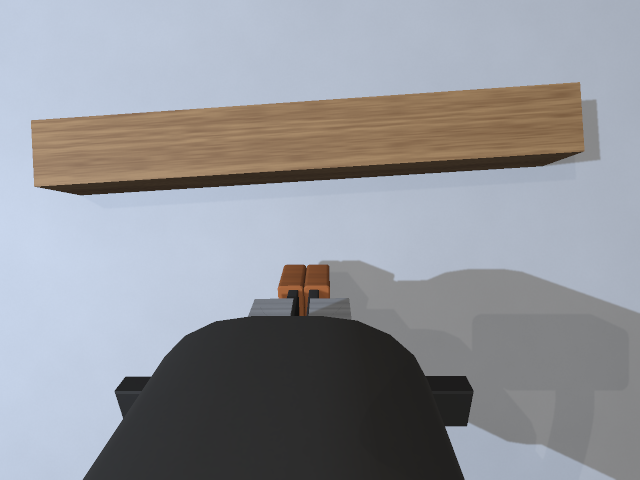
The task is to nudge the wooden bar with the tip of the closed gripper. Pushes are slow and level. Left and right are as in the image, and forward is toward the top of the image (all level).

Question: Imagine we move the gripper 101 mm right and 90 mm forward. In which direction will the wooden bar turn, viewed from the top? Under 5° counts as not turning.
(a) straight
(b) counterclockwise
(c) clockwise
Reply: b
